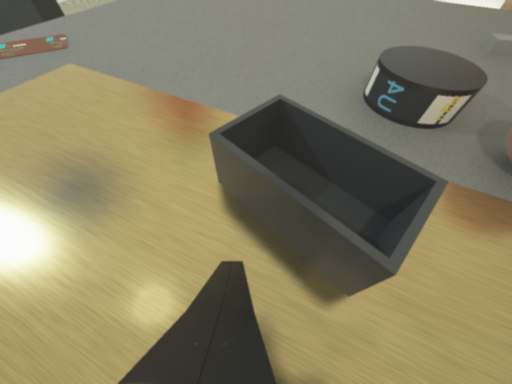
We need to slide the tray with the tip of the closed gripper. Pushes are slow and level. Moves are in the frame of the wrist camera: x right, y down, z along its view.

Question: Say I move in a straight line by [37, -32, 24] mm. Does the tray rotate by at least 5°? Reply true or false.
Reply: false
